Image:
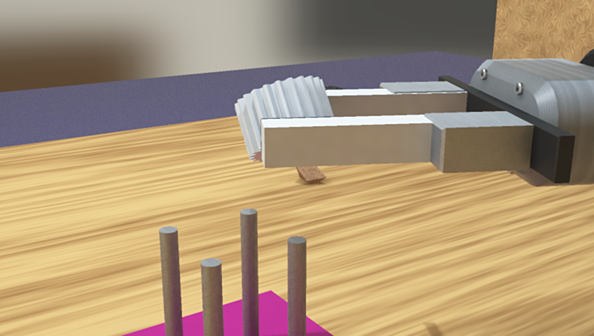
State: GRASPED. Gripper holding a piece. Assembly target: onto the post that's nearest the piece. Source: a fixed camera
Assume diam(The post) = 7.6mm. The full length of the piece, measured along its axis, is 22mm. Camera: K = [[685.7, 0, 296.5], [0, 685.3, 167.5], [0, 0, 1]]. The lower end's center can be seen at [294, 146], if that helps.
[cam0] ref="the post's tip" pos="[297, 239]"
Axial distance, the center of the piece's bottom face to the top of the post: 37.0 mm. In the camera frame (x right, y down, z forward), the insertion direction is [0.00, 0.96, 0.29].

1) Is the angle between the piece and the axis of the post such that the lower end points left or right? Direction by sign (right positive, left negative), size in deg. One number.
17
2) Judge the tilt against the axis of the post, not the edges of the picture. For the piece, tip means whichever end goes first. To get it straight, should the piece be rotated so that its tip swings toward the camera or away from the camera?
Away from the camera
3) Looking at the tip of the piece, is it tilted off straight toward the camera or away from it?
Toward
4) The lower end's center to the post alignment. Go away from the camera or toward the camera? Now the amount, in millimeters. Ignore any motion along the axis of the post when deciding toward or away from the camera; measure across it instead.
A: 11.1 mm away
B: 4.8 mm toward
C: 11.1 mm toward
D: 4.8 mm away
B
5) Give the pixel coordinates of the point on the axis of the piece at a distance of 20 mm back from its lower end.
[279, 98]
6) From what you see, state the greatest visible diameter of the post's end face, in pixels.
19 px
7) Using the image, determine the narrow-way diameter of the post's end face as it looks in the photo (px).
7 px
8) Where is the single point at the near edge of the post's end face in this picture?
[297, 243]
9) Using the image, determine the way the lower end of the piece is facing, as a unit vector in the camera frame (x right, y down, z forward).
[0.28, 0.94, -0.17]
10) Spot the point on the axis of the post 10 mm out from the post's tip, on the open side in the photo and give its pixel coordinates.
[297, 216]
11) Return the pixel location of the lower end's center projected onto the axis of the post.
[297, 149]
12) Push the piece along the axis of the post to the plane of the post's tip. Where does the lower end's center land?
[294, 235]
